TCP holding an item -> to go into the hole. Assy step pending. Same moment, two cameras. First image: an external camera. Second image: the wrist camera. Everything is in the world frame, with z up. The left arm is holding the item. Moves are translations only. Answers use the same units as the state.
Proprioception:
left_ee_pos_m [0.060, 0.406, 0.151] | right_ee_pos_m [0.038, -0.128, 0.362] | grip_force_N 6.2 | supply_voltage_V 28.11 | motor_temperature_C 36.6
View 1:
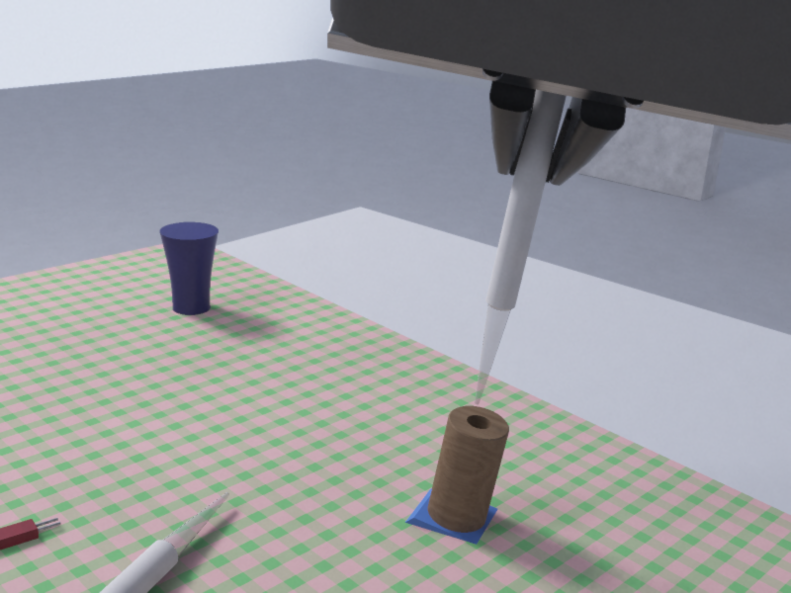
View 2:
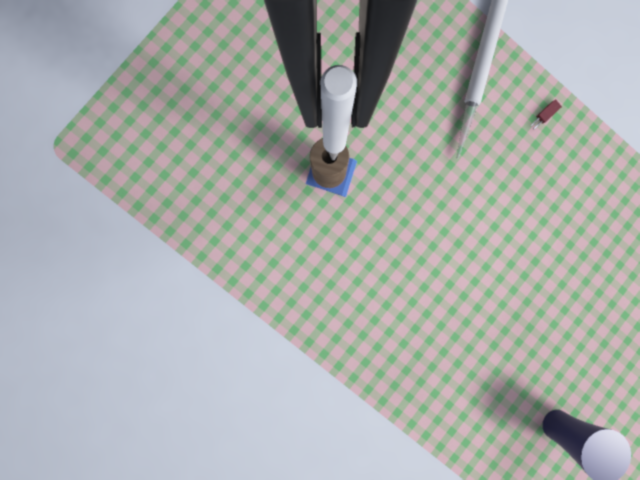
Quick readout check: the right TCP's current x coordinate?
0.038
